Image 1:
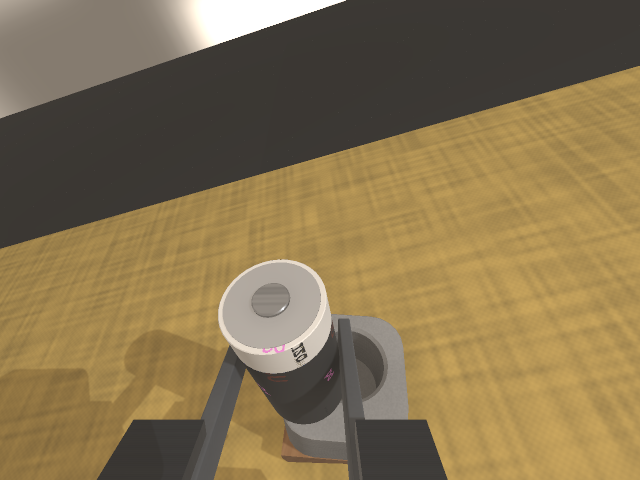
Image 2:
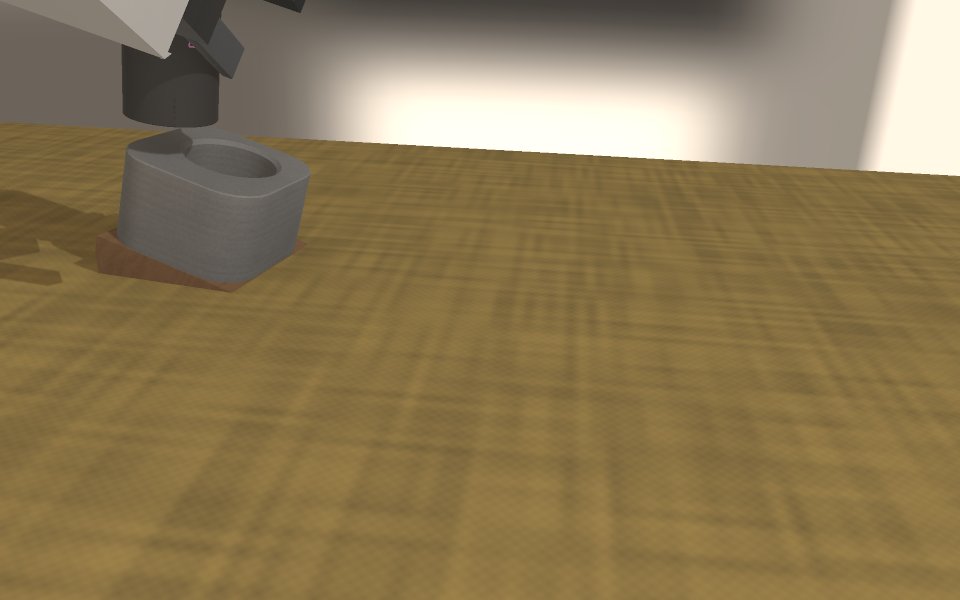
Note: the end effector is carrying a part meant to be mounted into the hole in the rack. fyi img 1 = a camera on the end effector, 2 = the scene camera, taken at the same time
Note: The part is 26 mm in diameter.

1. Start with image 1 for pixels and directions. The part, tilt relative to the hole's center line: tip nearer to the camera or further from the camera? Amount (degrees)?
0°
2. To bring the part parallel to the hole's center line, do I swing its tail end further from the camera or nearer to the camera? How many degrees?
0°
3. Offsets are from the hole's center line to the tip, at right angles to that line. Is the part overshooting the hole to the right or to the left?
left
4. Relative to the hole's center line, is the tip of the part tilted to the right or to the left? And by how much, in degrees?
8° right
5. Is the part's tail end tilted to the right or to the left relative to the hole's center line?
Left
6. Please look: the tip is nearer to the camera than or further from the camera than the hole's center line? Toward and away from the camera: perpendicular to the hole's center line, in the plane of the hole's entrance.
Nearer
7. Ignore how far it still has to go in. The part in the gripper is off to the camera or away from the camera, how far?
To the camera, 12 mm.
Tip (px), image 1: [306, 382]
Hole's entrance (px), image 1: [347, 362]
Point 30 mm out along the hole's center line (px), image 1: [353, 323]
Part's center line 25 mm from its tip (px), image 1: [292, 349]
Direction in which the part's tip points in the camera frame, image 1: [0.14, 0.67, 0.73]
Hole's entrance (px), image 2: [232, 157]
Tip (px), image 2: [171, 116]
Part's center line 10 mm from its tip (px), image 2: [171, 82]
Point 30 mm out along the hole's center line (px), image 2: [248, 61]
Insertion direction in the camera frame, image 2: [-0.29, 0.86, 0.43]
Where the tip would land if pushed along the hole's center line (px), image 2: [167, 149]
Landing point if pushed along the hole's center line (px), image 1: [307, 393]
